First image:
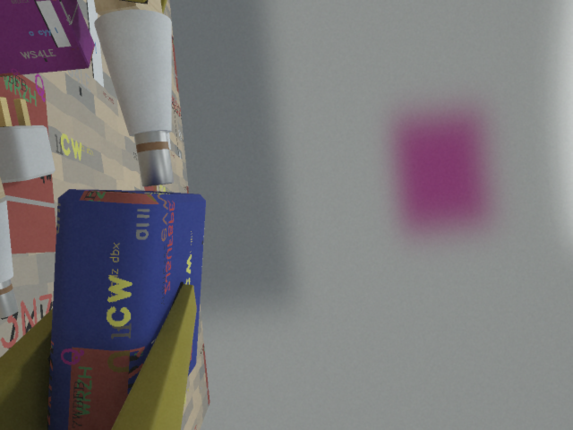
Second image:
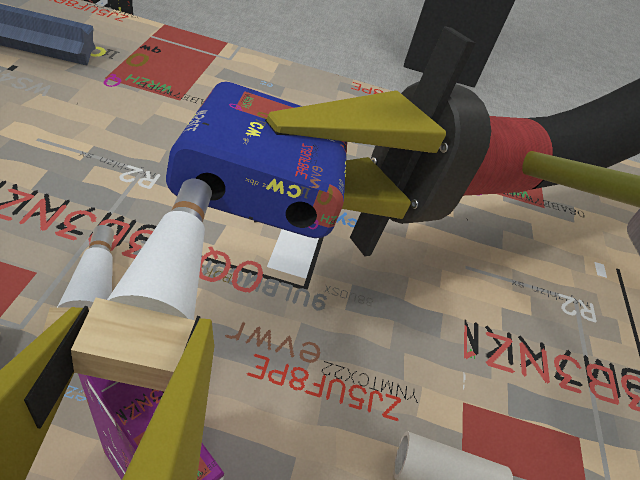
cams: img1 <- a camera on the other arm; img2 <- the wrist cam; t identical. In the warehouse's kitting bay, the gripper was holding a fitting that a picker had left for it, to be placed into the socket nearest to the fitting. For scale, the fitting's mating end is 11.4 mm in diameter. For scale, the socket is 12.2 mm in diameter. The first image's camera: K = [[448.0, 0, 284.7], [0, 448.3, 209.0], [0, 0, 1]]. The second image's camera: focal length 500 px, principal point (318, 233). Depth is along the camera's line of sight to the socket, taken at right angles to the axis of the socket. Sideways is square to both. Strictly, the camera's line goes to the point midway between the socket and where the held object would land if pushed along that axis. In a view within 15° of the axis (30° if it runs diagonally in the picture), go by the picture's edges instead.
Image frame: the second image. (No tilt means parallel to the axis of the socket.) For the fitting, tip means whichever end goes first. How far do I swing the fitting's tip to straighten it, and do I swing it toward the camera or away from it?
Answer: 10°, away from the camera

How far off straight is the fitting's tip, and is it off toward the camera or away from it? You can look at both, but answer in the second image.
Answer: 10°, toward the camera

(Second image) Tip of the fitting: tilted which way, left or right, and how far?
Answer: 5° to the left

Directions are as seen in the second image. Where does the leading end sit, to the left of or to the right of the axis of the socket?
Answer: Left

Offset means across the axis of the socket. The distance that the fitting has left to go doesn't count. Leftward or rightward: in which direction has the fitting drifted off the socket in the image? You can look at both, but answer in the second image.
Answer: Leftward
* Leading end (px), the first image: (158, 185)
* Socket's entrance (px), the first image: (157, 191)
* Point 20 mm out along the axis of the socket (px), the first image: (160, 135)
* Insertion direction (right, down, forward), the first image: [-0.07, 1.00, 0.04]
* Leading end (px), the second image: (197, 189)
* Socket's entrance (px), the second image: (209, 186)
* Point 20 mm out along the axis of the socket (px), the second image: (195, 216)
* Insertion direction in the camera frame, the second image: [0.07, -0.58, 0.81]
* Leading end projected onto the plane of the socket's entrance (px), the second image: (198, 186)
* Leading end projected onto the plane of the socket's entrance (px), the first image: (158, 191)
